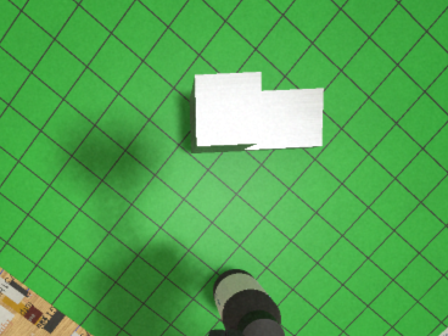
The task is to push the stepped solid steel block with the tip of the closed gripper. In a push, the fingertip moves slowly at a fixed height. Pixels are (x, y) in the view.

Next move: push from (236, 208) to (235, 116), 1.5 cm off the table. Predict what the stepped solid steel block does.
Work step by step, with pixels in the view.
In the view, it goes mostly up.
The center of mass is at (238, 119). Projected to the push's height, it's at (235, 122).
The push's line passes through the center of mass.
Pushing up, through the center of mass, slides it with almost no turn.
Answer: It slides along with almost no turn.
